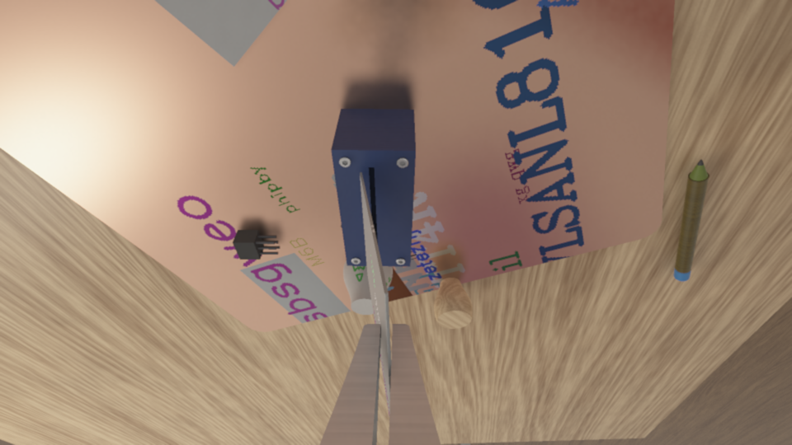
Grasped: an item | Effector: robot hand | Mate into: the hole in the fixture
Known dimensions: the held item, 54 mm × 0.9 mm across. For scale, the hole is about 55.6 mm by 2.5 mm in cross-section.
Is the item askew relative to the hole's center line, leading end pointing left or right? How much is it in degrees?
Left, 8 deg
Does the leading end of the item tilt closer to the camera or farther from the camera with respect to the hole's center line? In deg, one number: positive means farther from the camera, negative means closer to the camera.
18
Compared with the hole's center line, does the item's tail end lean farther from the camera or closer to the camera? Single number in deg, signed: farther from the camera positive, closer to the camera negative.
-18
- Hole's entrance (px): (373, 214)
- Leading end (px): (364, 226)
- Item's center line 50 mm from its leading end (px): (376, 291)
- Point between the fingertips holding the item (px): (386, 327)
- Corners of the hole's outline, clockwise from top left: (368, 167), (374, 167), (378, 252), (373, 251)
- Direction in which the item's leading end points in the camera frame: [-0.16, -0.47, 0.87]
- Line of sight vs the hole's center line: 43 deg
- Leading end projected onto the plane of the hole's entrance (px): (366, 214)
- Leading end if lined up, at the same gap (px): (372, 226)
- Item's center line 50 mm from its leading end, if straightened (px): (355, 320)
